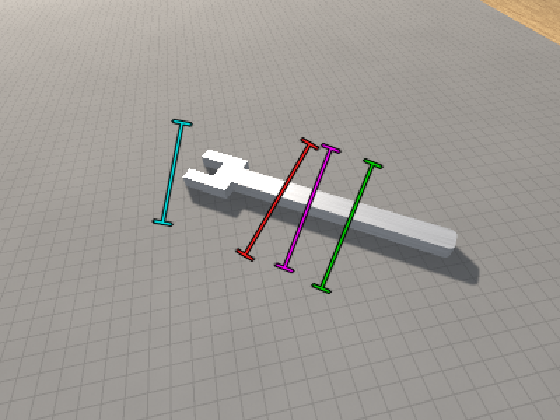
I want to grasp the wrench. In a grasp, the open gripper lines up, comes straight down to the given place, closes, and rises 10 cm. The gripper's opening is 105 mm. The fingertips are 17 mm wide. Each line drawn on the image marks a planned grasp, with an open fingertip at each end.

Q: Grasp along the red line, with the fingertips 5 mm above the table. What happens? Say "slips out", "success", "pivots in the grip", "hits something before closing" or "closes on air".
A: success
